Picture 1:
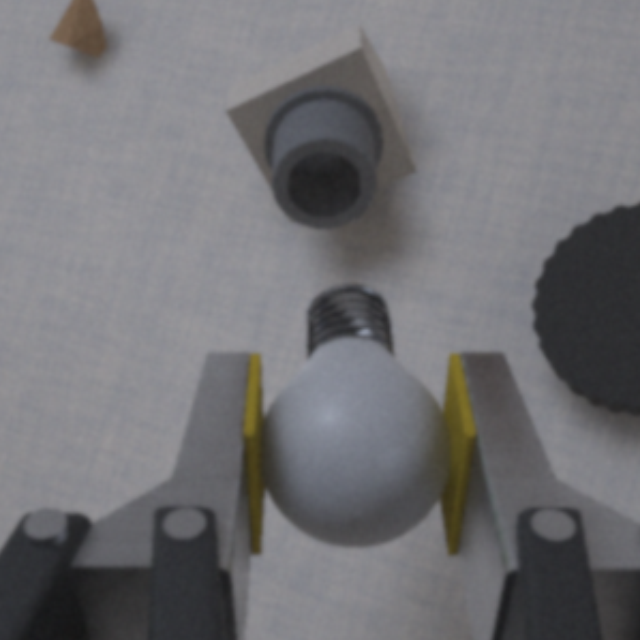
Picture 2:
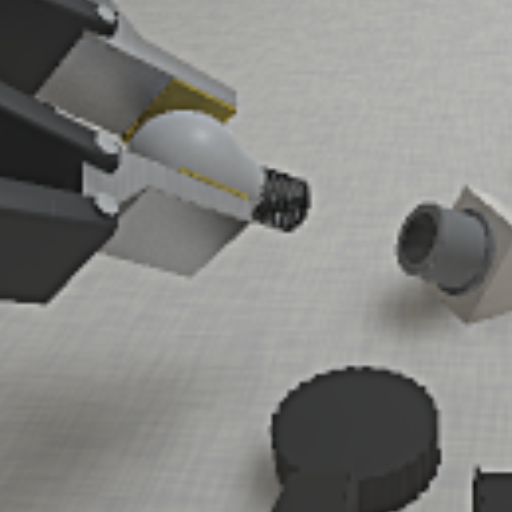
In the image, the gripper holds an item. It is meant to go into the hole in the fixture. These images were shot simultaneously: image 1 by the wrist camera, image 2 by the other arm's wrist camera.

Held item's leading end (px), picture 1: (348, 314)
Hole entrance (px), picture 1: (324, 185)
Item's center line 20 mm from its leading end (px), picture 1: (352, 399)
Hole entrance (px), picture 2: (419, 238)
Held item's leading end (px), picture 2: (297, 207)
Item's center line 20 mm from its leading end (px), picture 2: (225, 183)
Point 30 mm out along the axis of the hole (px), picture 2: (328, 208)
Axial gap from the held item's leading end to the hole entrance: 40.3 mm
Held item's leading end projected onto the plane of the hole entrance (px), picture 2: (423, 247)
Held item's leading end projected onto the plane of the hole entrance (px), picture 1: (343, 183)

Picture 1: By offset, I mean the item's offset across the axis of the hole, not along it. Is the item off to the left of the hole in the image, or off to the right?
It's off to the right.

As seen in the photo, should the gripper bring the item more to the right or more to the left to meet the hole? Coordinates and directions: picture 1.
It should bring it more to the left.

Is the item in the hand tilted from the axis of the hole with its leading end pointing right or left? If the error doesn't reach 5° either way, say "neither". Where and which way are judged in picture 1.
neither

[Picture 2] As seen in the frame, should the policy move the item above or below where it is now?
Above

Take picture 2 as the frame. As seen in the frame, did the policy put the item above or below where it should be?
Below
